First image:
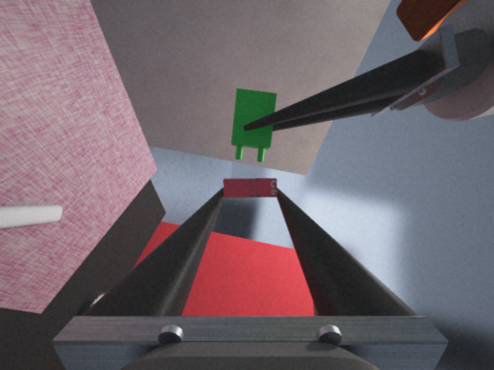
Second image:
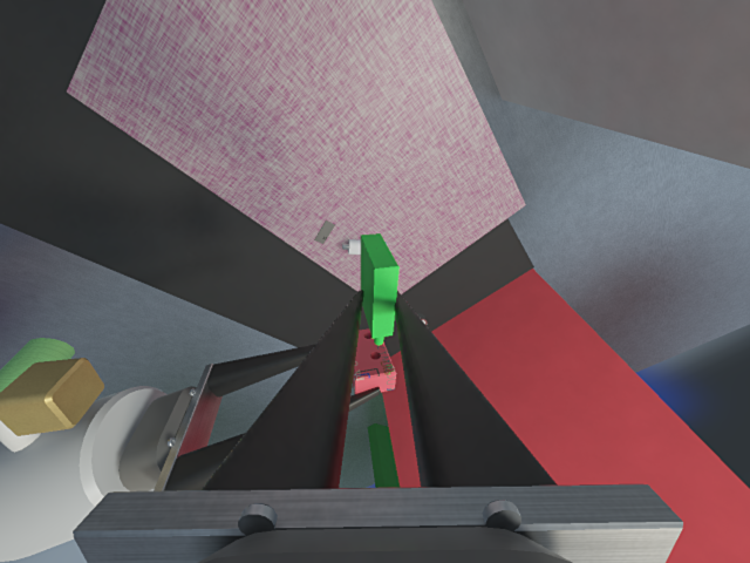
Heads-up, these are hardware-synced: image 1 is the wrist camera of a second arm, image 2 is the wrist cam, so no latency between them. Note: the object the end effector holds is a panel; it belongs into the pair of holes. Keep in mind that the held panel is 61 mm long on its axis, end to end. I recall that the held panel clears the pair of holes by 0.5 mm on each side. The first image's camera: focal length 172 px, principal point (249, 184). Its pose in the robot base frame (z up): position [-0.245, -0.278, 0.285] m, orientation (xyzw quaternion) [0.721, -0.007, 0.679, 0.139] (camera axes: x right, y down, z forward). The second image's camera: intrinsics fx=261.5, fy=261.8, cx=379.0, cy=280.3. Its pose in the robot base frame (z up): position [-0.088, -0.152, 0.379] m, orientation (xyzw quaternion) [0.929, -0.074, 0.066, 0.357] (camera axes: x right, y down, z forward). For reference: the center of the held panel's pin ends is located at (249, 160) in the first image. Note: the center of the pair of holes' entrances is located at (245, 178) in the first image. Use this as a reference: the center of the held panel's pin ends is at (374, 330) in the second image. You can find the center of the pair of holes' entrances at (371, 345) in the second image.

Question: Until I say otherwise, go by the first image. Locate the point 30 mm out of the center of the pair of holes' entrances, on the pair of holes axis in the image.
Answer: (244, 146)

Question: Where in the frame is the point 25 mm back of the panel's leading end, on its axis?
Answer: (252, 133)

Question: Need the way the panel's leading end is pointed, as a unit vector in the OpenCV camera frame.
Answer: [-0.11, 0.99, 0.07]

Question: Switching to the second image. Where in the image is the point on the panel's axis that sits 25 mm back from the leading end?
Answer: (375, 301)

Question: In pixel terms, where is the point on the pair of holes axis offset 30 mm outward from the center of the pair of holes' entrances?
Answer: (373, 309)

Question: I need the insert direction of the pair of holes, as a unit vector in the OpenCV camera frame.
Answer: [-0.05, 0.87, 0.49]

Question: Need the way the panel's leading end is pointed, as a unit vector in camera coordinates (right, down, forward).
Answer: [-0.04, 0.80, 0.60]

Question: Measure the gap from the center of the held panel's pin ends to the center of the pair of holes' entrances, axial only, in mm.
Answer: 16 mm

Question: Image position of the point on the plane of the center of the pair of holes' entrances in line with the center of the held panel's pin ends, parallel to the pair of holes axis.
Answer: (373, 348)

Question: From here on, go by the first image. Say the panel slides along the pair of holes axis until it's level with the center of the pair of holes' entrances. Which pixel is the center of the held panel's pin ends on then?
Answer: (249, 178)

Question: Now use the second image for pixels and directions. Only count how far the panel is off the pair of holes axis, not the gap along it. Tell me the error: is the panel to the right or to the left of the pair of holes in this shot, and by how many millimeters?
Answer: To the right, 1 millimeter

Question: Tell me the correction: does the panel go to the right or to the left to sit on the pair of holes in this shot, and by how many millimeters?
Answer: To the left, 1 millimeter

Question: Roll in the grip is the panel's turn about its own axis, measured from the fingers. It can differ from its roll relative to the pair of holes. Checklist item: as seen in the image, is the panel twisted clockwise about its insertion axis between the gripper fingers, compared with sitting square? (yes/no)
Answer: No

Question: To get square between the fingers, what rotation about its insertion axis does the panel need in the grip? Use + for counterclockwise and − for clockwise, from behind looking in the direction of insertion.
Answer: -13.7°

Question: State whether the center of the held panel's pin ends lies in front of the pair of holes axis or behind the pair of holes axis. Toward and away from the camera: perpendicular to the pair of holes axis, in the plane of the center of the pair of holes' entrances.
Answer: in front

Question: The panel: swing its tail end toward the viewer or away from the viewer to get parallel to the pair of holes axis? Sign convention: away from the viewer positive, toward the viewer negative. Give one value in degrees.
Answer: 7.4

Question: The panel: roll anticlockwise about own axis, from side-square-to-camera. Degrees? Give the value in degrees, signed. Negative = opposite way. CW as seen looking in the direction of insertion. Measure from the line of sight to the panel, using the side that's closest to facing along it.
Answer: 15.2

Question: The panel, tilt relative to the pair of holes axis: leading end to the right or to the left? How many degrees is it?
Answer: right, 0.5°

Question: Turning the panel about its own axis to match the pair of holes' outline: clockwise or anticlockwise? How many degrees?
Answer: anticlockwise, 0.8°
